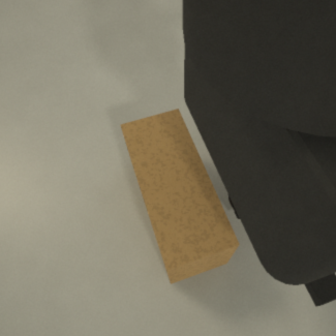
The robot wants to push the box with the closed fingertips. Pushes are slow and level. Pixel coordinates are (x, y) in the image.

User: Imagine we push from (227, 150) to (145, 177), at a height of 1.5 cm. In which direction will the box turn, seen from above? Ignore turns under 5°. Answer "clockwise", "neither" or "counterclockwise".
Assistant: counterclockwise
